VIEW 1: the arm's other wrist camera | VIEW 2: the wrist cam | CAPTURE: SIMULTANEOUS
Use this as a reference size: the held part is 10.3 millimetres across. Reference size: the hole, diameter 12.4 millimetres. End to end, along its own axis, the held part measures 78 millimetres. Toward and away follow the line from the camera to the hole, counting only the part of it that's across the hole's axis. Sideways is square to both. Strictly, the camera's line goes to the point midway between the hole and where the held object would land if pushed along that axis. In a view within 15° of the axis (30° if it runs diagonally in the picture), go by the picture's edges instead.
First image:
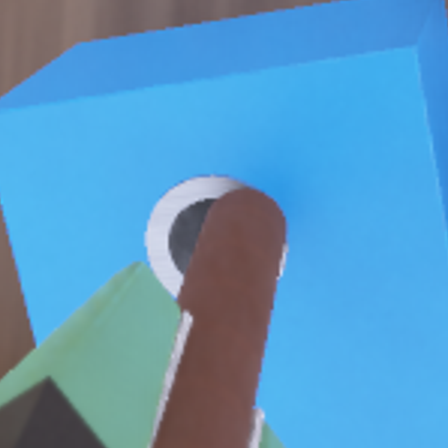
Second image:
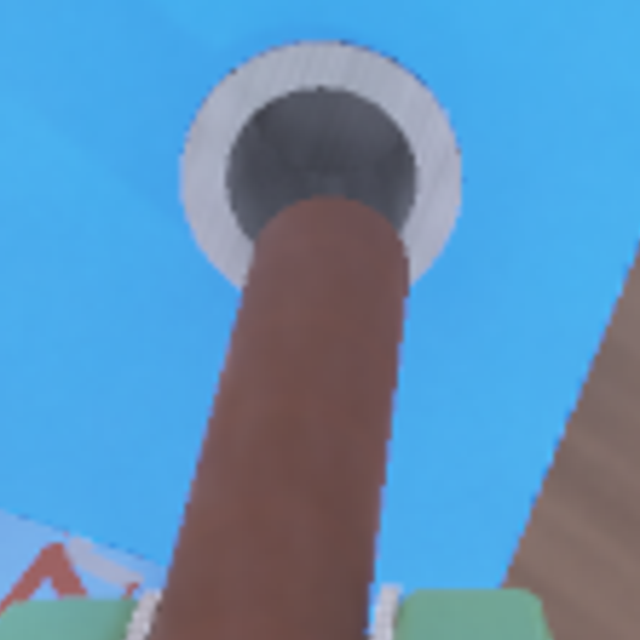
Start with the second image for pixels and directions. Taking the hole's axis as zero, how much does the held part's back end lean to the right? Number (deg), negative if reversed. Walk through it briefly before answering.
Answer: Tip at [330, 271]
50 mm back along its center line: [264, 612]
If it were straight, that would be at [304, 521]
The difference has a component of 42.3 px to the left
At about 20.37 px/mm, that's 42.3 / 20.37 = 2.1 mm
Its back end leans asin(2.1 / 50) = 2° that way, so its tip points to the right
Final answer: -2
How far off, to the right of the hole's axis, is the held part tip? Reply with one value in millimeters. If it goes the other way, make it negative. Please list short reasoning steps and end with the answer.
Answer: Tip at [330, 271], hole at [321, 180]
Gap along the axis ≈ 2.6 mm
Pushed straight in, it lands at [331, 261]
Its miss has a component of 8.1 px to the right
Scale that way ≈ 15.41 px/mm
Offset = 8.1 / 15.41 = 0.5 mm
Final answer: 0.5
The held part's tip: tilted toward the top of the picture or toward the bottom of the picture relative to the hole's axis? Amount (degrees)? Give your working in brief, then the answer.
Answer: Tip at [330, 271]
50 mm back along its center line: [264, 612]
If it were straight, that would be at [304, 521]
The difference has a component of 92.6 px toward the bottom of the picture
At about 19.01 px/mm, that's 92.6 / 19.01 = 4.9 mm
Its back end leans asin(4.9 / 50) = 6° that way, so its tip points toward the top of the picture
Final answer: up, 6 degrees
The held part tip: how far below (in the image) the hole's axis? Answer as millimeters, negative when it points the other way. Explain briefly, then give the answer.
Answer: Tip at [330, 271], hole at [321, 180]
Gap along the axis ≈ 2.6 mm
Pushed straight in, it lands at [331, 261]
Its miss has a component of 81.5 px toward the bottom of the picture
Scale that way ≈ 14.85 px/mm
Offset = 81.5 / 14.85 = 5.5 mm
Final answer: 5.5
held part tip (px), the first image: [245, 228]
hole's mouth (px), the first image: [215, 245]
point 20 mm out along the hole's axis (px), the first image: [181, 300]
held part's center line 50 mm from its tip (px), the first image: [203, 382]
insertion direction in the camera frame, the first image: [0.13, -0.31, 0.94]
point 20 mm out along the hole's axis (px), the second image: [312, 254]
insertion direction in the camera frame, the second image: [-0.03, -0.27, 0.96]
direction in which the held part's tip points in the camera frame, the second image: [0.01, -0.36, 0.93]
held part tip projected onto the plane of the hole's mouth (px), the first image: [249, 221]
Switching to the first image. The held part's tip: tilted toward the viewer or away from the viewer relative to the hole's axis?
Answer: away
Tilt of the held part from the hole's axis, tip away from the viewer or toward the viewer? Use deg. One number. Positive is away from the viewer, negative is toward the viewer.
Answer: 4
